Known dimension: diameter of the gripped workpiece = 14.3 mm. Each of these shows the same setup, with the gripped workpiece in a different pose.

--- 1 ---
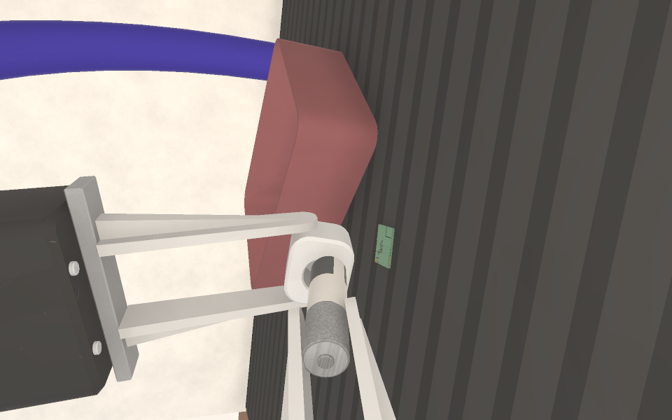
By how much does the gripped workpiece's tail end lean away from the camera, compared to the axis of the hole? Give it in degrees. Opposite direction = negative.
3
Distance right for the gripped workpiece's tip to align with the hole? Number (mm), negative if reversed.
-3.0
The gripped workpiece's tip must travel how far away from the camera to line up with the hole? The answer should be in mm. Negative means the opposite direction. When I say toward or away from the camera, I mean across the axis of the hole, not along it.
3.2
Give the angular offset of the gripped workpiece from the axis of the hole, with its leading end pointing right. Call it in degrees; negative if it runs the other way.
4
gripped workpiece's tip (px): [328, 271]
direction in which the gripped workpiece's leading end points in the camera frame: [0.00, -0.39, 0.92]

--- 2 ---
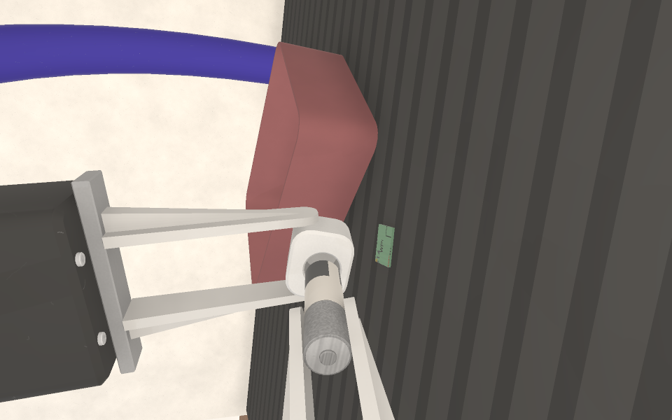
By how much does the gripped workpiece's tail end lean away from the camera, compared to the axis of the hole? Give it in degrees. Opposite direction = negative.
0
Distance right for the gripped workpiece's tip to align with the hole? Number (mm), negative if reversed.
0.0
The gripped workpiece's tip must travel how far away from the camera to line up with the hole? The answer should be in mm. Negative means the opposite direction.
0.0
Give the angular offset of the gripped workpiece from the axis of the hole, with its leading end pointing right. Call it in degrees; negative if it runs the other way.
0
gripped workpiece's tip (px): [322, 275]
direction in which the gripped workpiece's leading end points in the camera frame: [-0.06, -0.32, 0.95]

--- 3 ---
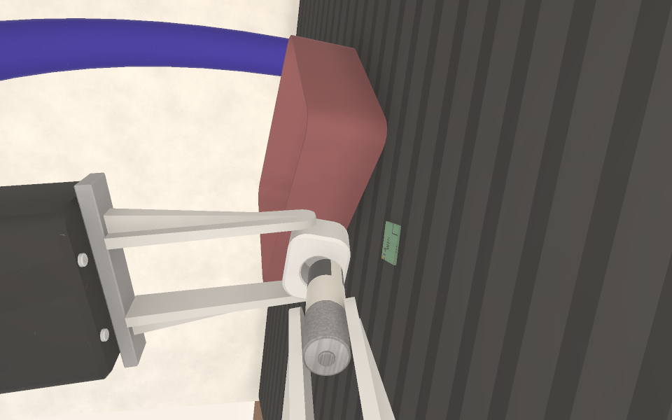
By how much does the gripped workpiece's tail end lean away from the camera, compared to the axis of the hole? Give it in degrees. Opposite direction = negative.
0
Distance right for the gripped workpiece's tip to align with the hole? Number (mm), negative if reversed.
-3.0
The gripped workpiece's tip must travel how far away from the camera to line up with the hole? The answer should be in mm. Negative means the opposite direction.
3.1
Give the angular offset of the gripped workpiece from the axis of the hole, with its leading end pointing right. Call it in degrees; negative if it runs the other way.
-1
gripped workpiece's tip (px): [325, 274]
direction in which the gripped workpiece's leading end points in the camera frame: [-0.03, -0.34, 0.94]

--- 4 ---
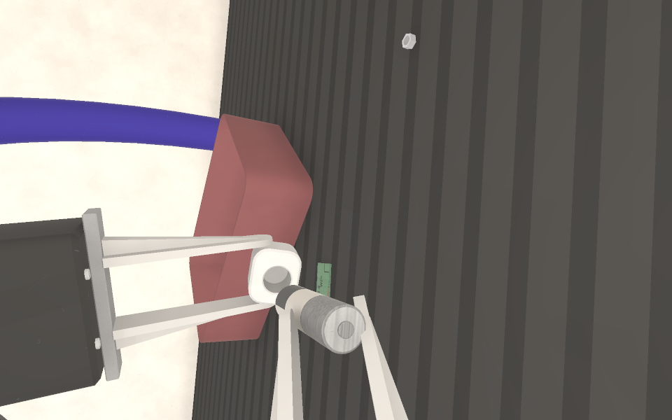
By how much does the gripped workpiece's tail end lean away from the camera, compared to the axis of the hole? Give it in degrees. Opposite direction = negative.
-8
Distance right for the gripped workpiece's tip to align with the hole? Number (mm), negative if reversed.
-3.5
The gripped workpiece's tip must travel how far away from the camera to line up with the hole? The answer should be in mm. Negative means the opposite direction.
8.8
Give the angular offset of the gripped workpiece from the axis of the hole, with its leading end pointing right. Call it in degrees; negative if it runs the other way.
-14
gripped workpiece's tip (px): [292, 302]
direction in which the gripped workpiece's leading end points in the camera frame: [-0.41, 0.05, 0.91]

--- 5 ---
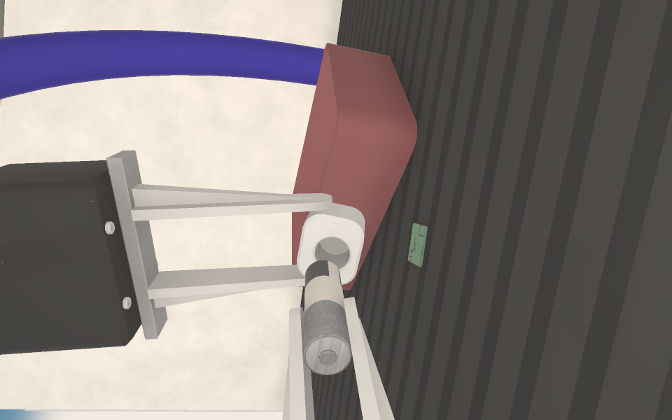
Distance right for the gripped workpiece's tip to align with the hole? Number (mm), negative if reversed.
1.7
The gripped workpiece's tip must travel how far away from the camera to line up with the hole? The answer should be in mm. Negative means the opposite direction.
-5.5
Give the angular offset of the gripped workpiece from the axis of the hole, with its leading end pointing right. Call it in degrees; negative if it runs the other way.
-8
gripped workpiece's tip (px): [322, 275]
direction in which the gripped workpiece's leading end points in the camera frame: [-0.06, -0.32, 0.95]

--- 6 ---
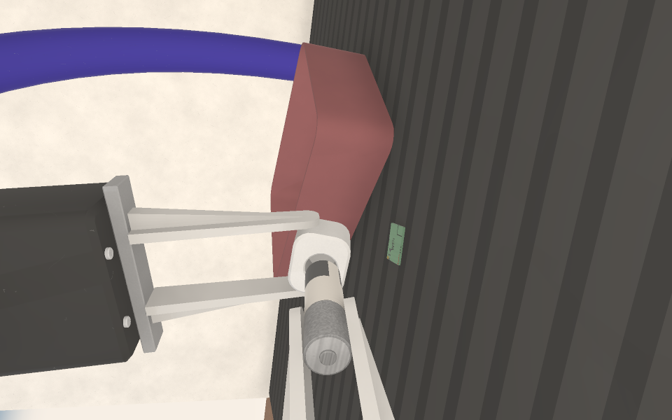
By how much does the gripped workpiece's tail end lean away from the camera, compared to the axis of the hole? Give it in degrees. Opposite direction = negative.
-2
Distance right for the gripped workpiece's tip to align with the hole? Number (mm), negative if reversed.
-1.0
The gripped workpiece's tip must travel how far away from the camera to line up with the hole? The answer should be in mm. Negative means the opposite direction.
7.8
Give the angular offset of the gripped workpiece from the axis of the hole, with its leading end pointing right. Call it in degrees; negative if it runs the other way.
-4
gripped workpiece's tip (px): [322, 275]
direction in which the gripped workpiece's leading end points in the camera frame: [-0.06, -0.32, 0.95]

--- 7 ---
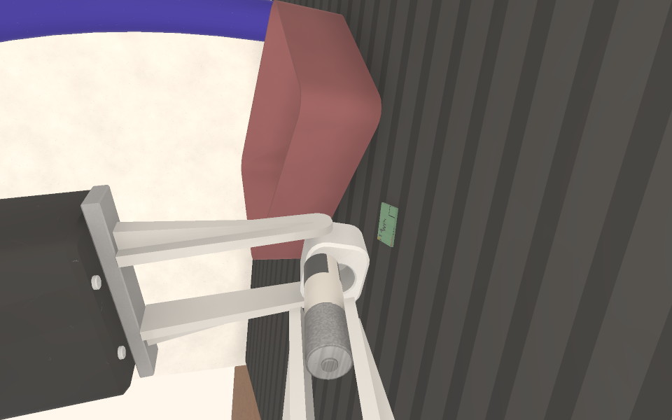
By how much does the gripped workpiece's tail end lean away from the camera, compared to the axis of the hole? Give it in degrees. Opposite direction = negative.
0
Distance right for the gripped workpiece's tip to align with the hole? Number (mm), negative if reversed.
6.0
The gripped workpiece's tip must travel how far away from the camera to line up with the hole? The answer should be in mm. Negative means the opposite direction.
8.7
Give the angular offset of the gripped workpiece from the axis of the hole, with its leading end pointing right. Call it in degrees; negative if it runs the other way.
0
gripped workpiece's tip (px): [321, 267]
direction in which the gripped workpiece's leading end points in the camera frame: [-0.08, -0.44, 0.90]
